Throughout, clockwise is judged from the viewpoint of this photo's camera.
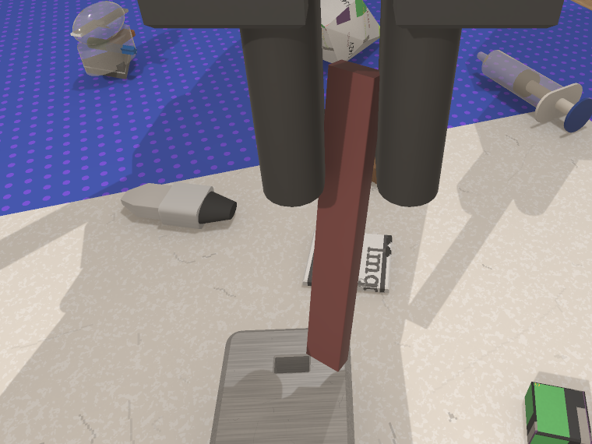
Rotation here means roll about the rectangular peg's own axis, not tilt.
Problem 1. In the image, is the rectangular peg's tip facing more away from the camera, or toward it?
Away

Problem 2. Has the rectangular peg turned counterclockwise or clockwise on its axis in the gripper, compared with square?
Clockwise

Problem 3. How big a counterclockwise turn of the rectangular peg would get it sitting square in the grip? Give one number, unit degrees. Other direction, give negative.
+31
